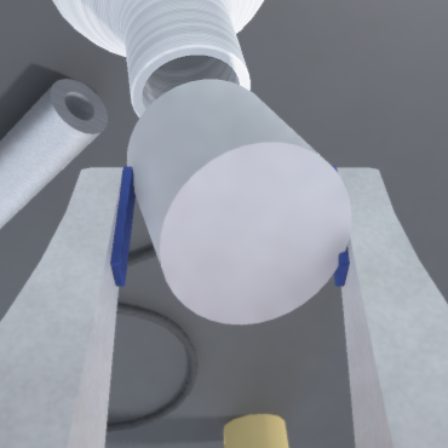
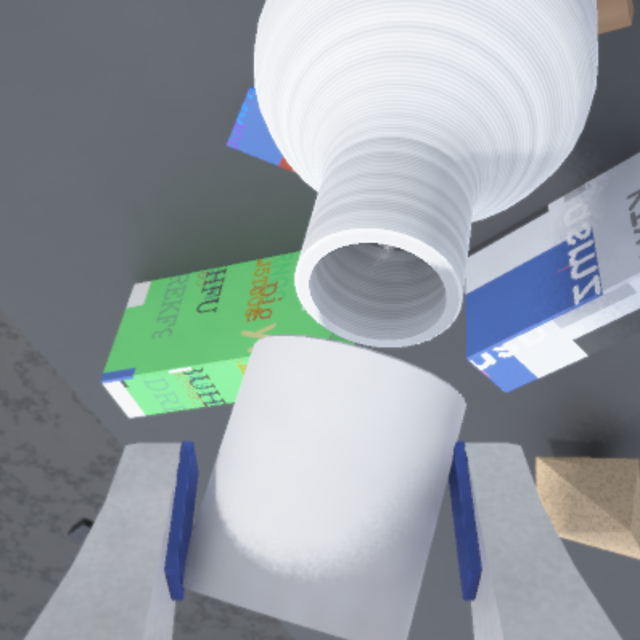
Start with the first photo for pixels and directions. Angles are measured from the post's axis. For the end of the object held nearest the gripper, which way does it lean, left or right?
right

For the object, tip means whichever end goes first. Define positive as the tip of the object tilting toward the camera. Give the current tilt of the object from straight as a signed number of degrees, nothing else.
-22

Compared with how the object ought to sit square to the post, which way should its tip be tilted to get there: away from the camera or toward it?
Toward it

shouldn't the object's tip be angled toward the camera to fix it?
yes

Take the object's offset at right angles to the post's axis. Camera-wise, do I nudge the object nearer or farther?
nearer
